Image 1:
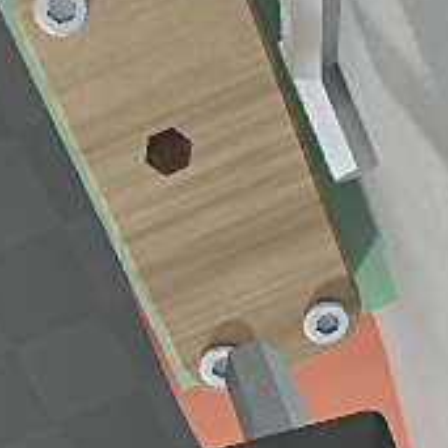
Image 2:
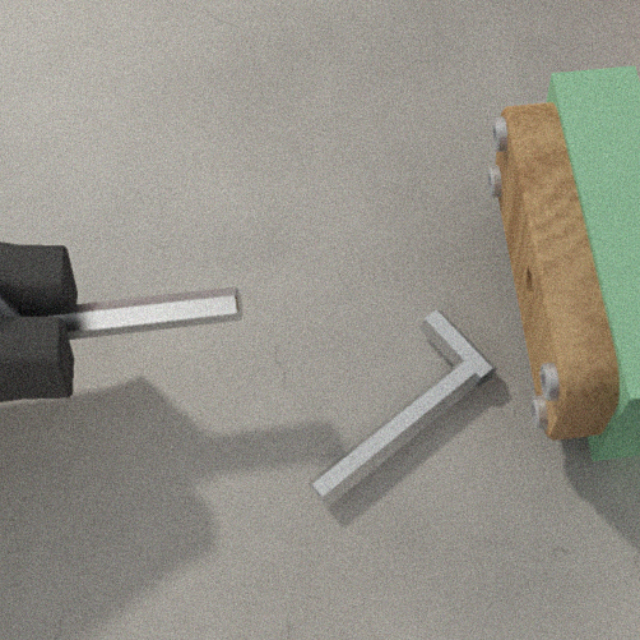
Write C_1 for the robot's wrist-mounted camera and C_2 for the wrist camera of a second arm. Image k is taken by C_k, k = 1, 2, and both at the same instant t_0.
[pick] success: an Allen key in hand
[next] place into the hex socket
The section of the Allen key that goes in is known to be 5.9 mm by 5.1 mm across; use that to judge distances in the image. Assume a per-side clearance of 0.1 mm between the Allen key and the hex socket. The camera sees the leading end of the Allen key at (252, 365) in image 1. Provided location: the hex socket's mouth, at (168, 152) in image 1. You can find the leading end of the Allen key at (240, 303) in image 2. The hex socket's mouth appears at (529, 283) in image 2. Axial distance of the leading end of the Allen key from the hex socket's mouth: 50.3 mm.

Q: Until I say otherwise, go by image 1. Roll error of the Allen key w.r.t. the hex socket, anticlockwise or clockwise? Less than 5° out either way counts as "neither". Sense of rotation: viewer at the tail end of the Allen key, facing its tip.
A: neither
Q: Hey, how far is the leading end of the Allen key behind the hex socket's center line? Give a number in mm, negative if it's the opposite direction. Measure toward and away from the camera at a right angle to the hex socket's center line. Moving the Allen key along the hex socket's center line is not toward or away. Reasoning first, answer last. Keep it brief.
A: Image 1: tip at (252, 365), hex socket at (168, 152)
Image 2: tip at (240, 303), hex socket at (529, 283)
Let g be the gap along the axis, d the offset away from image 1's camera, and s the offset to the right in image 1
s ≈ 0.2 mm
In image 1 it looks 20.5 mm out along the axis: 0.36 g + 0.93 d = 20.5
In image 2 it looks 49.7 mm out along the axis: 0.98 g + 0.07 d + 0.16 s = 49.7
Solving: g = 50.5 mm, d = 2.5 mm
Answer: 2.5
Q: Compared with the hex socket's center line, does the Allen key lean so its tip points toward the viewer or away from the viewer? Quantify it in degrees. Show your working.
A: Tip at (252, 365)
10 mm back along its center line: (272, 418)
If it were straight, that would be at (272, 418)
The difference has a component of 0.0 px toward the viewer
At about 9.72 px/mm, that's 0.0 / 9.72 = 0.0 mm
Its tail end leans asin(0.0 / 10) = 0° that way
Answer: 0°
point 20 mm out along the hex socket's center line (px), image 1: (193, 216)
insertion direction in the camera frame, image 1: [-0.20, -0.56, 0.80]
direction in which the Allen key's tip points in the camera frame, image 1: [-0.20, -0.56, 0.80]
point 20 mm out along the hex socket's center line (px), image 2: (416, 296)
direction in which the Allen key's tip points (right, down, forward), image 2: [0.99, -0.12, 0.09]
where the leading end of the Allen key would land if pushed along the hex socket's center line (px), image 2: (527, 271)
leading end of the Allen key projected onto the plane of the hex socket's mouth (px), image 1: (177, 170)
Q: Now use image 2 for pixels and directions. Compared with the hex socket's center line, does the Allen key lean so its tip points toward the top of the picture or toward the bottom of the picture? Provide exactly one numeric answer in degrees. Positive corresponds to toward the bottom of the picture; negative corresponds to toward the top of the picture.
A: 0
